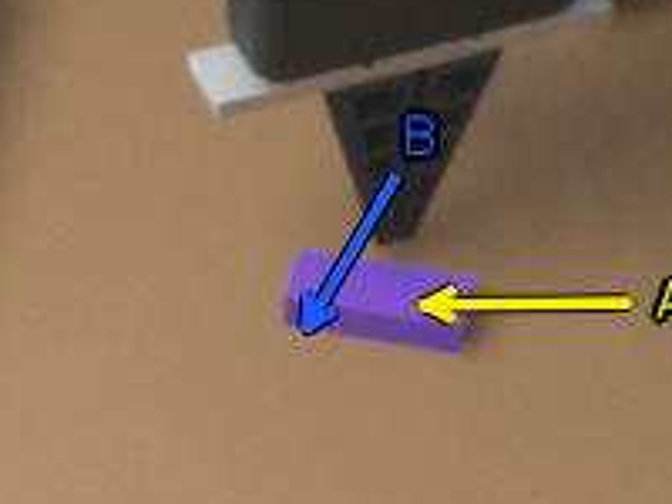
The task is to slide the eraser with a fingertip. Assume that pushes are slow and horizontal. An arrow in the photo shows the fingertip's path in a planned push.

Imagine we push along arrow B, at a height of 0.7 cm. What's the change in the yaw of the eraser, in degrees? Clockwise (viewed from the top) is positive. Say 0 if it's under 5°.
-50
